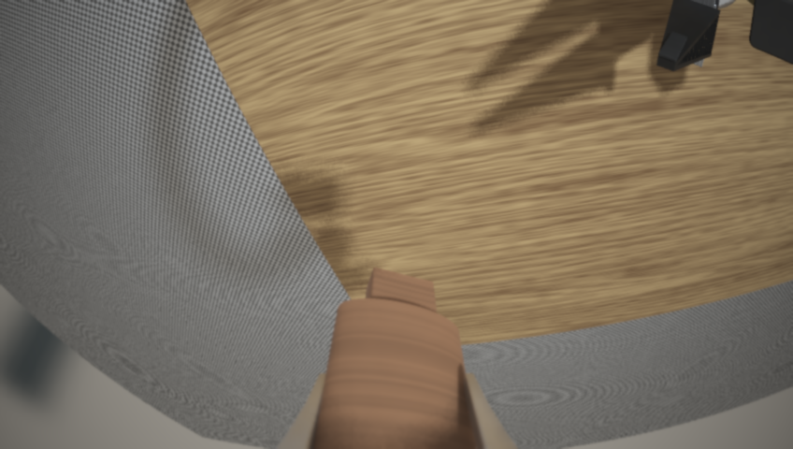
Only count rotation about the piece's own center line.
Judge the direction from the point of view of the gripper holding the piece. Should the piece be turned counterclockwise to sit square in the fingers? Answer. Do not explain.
yes
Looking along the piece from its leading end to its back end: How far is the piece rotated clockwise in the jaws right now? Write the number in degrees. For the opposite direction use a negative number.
-17
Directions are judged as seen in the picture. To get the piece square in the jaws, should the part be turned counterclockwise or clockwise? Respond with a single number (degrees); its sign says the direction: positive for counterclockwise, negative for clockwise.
17
